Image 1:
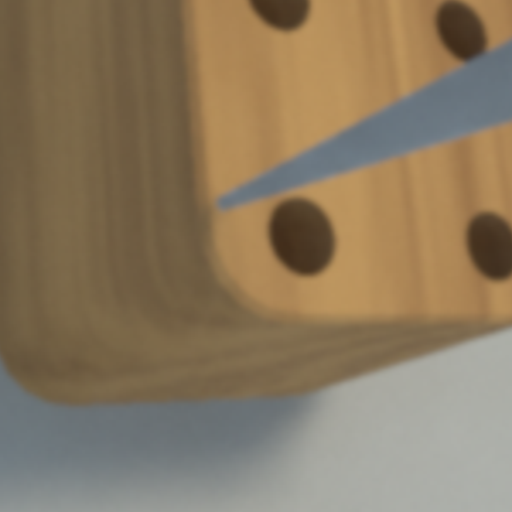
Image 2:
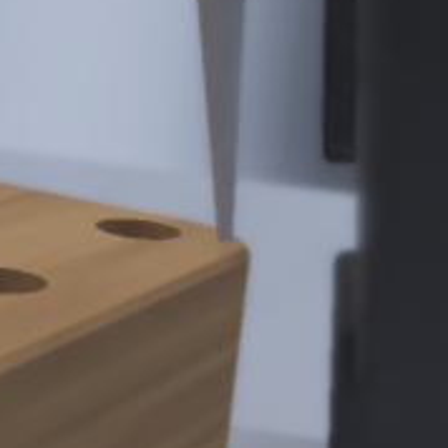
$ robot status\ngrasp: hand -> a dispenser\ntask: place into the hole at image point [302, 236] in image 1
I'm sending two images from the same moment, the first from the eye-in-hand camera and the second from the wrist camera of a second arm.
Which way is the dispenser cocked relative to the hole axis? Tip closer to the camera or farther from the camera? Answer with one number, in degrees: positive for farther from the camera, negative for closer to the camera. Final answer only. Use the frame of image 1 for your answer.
-7.4
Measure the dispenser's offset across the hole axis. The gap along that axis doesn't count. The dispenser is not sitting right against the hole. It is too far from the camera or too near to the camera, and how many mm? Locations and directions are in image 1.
Too near to the camera, by 10 mm.
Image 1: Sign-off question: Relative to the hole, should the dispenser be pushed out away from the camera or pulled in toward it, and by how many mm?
Out away from the camera, 10 mm
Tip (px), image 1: (222, 203)
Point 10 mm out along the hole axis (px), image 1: (352, 214)
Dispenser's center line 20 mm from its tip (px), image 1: (343, 152)
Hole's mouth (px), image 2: (138, 229)
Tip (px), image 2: (225, 240)
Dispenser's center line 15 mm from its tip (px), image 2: (223, 106)
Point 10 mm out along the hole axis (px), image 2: (146, 144)
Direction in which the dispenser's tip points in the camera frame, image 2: [0.02, 0.97, 0.26]
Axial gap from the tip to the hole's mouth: 2 mm
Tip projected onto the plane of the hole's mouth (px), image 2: (223, 253)
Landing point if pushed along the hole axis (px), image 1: (215, 207)
